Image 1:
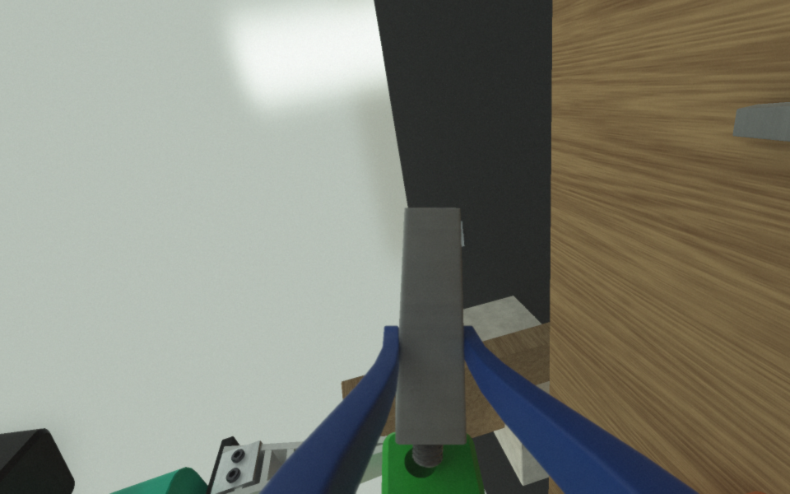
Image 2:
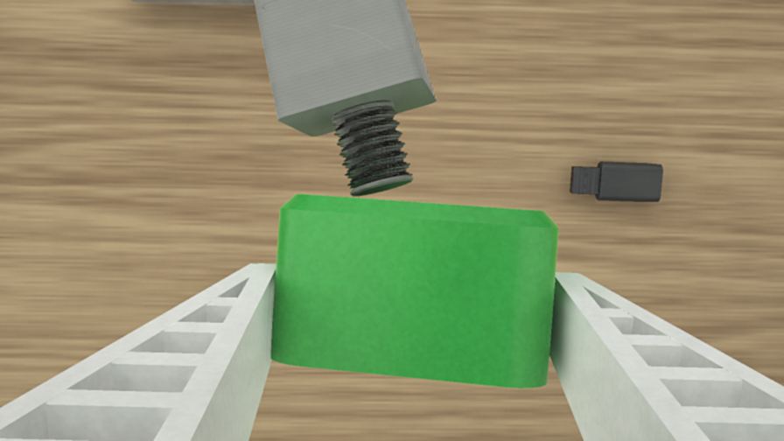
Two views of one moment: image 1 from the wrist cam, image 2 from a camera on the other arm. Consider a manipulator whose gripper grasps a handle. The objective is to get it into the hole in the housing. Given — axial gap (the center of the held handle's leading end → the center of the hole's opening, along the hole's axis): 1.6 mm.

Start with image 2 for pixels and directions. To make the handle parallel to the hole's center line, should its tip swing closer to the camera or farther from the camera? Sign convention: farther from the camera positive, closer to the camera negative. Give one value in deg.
5

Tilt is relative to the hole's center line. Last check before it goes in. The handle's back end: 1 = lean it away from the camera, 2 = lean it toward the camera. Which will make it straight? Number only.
2

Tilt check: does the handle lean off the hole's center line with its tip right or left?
Right

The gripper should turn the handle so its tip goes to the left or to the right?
So the tip goes to the left.

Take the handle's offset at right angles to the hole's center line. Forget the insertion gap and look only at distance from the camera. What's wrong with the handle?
Too far from the camera.

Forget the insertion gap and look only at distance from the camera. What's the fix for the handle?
Move it toward the camera.
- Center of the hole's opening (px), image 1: [420, 461]
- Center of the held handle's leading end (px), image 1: [427, 457]
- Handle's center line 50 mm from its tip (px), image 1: [429, 307]
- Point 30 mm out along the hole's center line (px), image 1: [420, 395]
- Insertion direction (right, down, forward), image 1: [0.03, 0.90, 0.44]
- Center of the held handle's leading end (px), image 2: [382, 188]
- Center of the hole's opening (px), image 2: [380, 199]
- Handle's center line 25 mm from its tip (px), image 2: [340, 27]
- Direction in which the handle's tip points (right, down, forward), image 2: [0.25, 0.97, -0.06]
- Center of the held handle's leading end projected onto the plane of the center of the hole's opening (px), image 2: [381, 199]
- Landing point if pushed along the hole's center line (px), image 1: [427, 460]
